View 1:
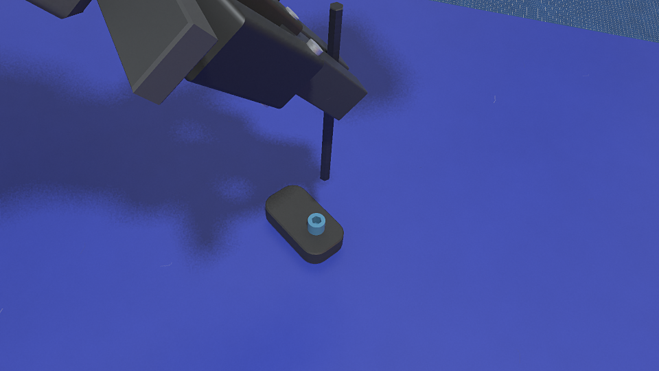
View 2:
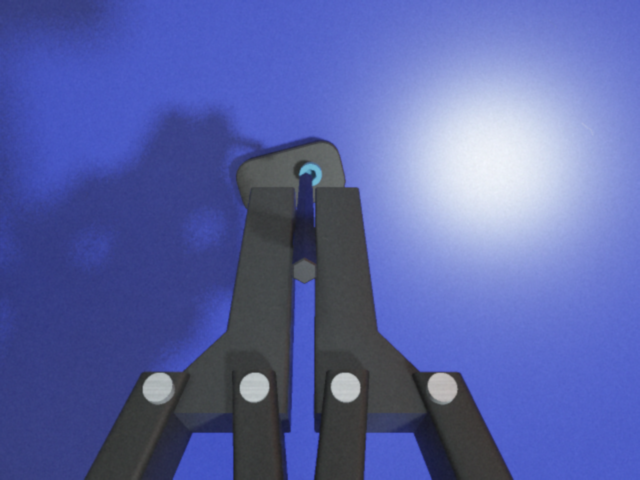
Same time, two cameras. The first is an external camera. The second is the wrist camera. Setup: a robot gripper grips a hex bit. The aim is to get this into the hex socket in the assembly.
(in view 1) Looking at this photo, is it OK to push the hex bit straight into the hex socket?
No. Roll the hex bit 15° counterclockwise, as seen from its tail end. Move the hex bit 2.1 mm left and 2.2 mm to the near side. Then slide it straight in.
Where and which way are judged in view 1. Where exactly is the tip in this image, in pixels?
(324, 177)
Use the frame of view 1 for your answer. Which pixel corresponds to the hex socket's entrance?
(316, 220)
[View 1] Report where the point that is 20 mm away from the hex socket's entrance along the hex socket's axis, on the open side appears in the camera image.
(318, 193)
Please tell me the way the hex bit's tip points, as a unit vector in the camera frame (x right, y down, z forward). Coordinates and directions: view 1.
[-0.05, 0.59, 0.80]
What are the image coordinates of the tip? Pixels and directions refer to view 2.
(305, 179)
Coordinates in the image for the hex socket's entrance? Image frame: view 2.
(310, 175)
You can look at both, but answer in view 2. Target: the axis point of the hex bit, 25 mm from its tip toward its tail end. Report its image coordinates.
(305, 195)
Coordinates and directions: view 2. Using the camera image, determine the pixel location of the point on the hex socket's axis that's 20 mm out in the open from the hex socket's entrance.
(309, 183)
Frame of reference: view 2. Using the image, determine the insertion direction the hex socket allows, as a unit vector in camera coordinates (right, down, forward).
[0.00, -0.26, 0.96]
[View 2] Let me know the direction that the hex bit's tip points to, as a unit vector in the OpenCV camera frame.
[-0.02, -0.29, 0.96]
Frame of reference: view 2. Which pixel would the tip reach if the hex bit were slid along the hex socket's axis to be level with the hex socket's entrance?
(308, 167)
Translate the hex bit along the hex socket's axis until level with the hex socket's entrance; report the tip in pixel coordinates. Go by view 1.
(321, 216)
